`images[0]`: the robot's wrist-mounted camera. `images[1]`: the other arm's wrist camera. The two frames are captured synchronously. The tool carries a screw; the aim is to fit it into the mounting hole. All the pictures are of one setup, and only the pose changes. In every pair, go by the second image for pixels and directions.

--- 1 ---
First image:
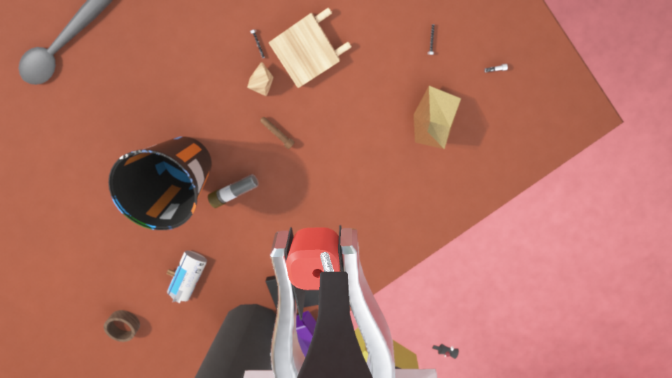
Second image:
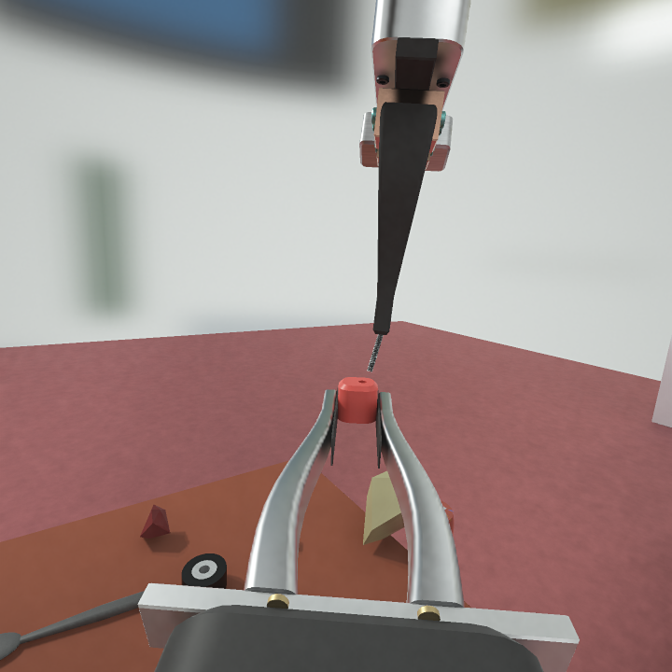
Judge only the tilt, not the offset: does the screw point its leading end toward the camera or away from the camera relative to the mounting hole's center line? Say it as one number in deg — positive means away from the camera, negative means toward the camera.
-2
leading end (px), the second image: x=369, y=371
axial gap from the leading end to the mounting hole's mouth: 2.6 mm

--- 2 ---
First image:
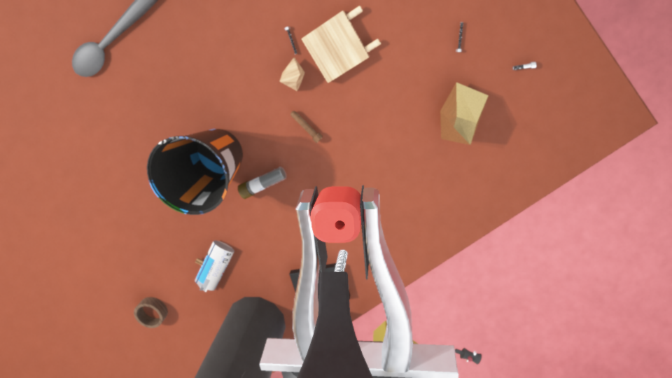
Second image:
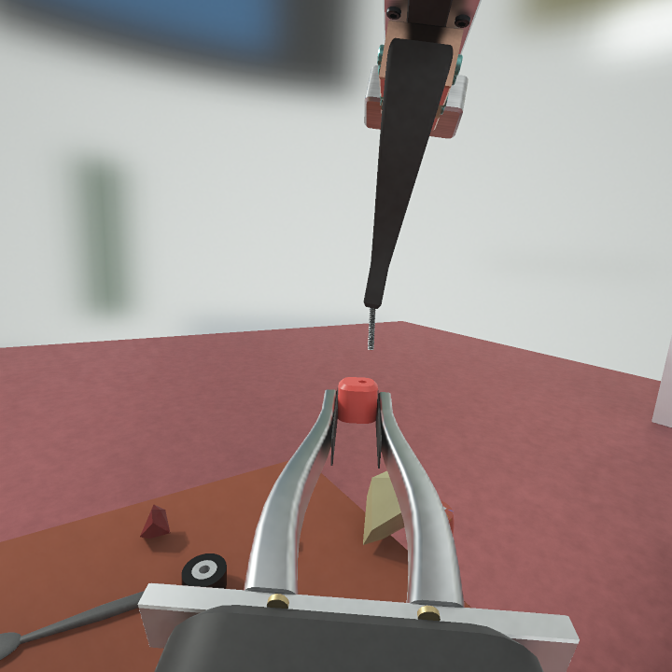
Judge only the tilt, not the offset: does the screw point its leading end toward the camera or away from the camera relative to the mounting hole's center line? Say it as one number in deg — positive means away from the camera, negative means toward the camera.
2
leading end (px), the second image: x=370, y=349
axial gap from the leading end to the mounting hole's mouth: 16.1 mm

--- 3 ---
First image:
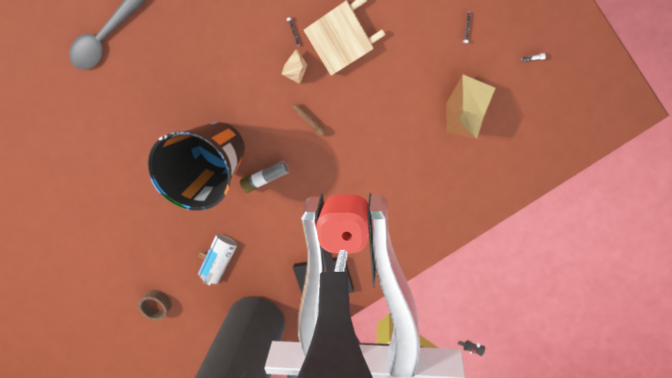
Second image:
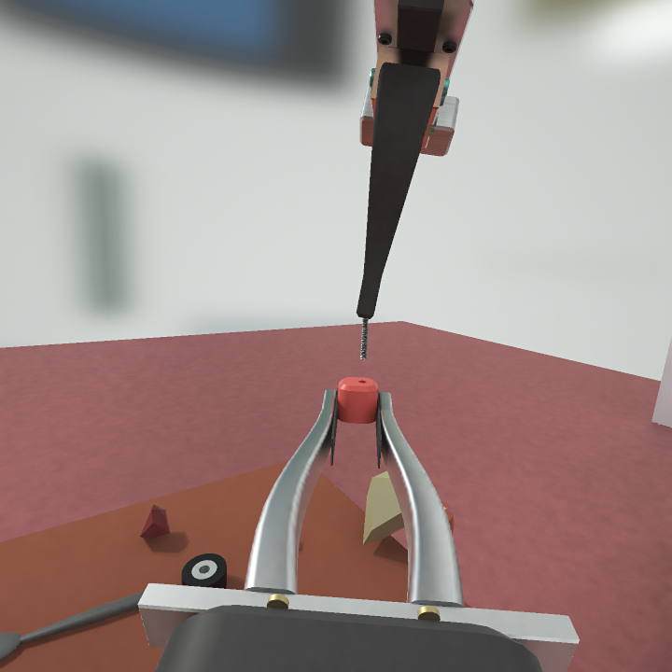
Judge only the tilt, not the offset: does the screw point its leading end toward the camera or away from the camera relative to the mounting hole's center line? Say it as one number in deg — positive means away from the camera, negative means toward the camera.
0
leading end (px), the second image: x=363, y=359
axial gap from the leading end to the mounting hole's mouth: 11.0 mm

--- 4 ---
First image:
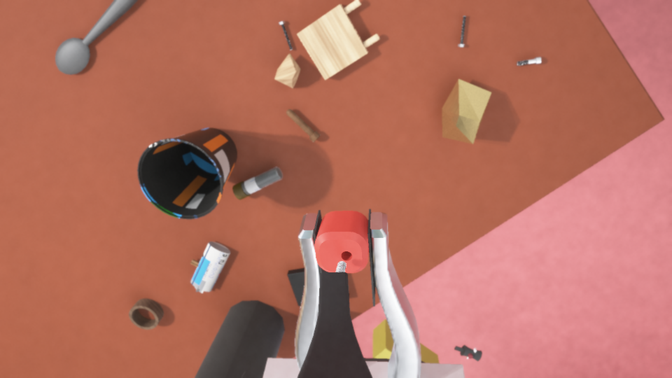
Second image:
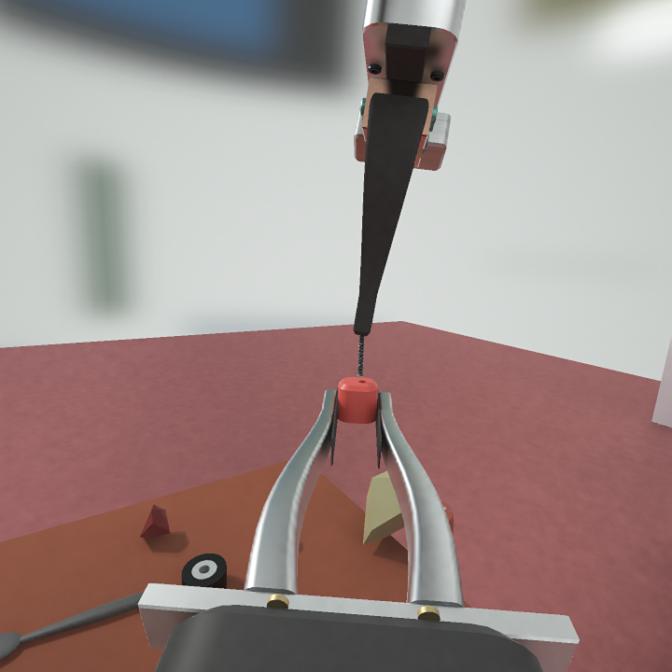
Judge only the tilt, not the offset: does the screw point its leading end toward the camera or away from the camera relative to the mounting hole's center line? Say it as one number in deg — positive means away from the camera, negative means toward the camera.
-11
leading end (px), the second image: x=359, y=376
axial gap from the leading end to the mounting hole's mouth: 3.0 mm

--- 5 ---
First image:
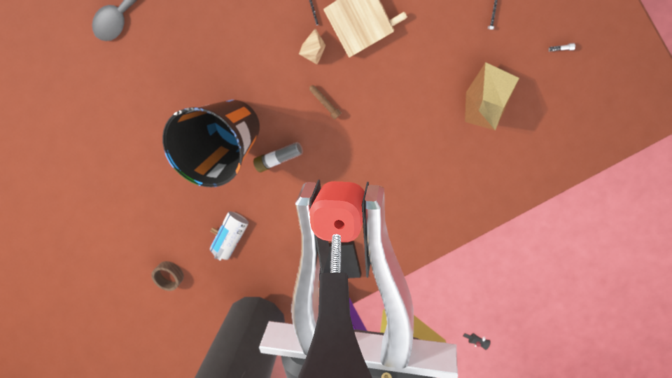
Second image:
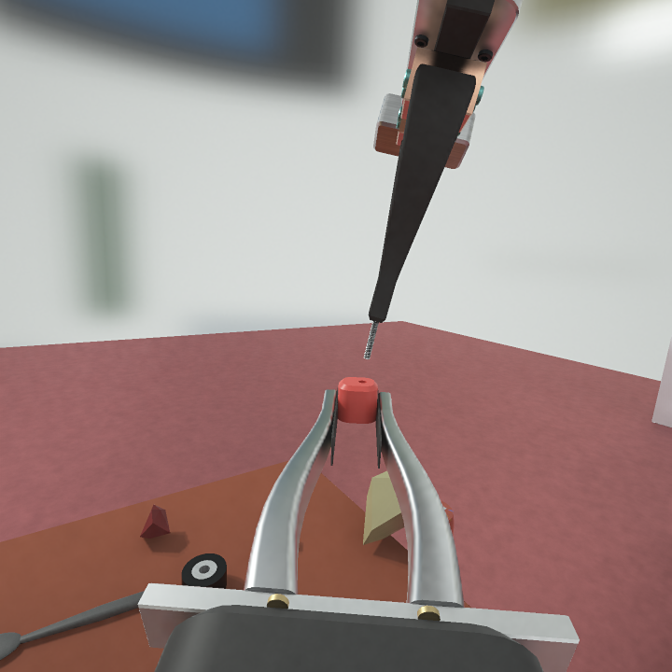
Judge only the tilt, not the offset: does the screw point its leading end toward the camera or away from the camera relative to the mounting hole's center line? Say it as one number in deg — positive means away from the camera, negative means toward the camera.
15
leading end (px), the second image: x=366, y=358
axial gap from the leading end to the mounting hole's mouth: 10.9 mm

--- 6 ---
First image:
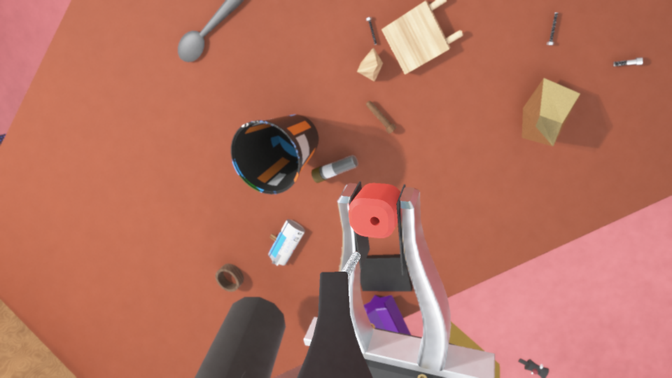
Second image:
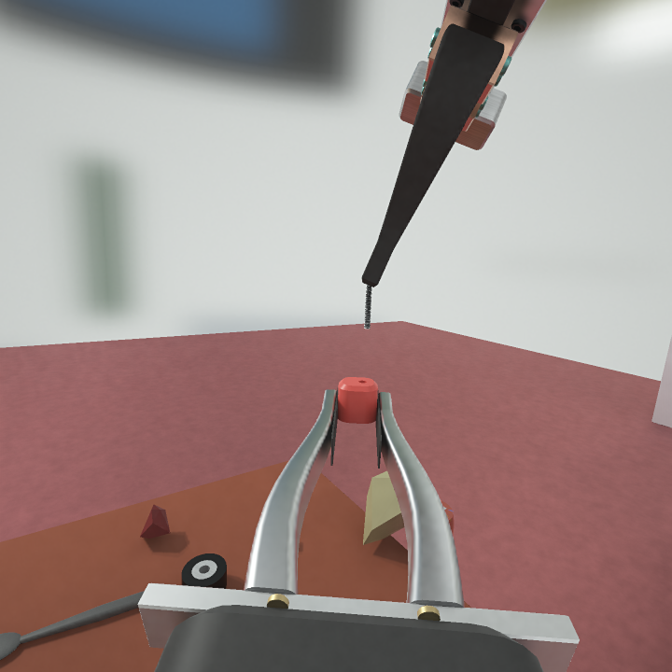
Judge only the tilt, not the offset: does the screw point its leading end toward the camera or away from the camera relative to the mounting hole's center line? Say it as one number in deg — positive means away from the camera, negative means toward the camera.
0
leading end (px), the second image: x=367, y=328
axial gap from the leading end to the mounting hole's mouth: 25.2 mm
